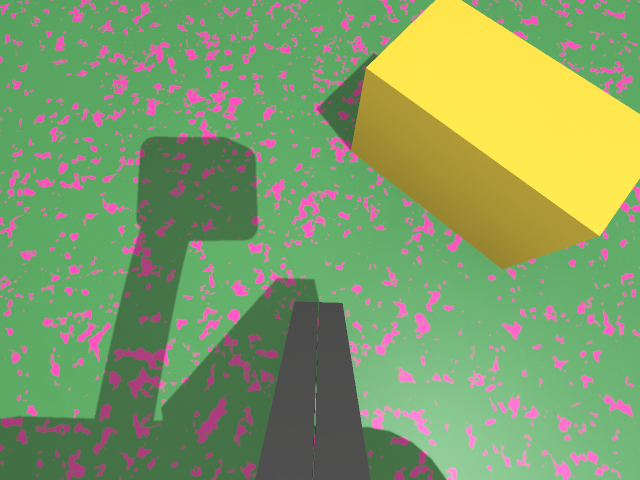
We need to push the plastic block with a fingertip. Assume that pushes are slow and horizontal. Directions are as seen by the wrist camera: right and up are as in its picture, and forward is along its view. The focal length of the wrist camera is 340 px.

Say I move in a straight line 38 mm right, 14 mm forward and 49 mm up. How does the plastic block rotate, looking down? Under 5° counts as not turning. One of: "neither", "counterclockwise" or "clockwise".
clockwise

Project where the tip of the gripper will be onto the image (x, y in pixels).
[450, 142]

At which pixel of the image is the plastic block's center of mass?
[476, 144]
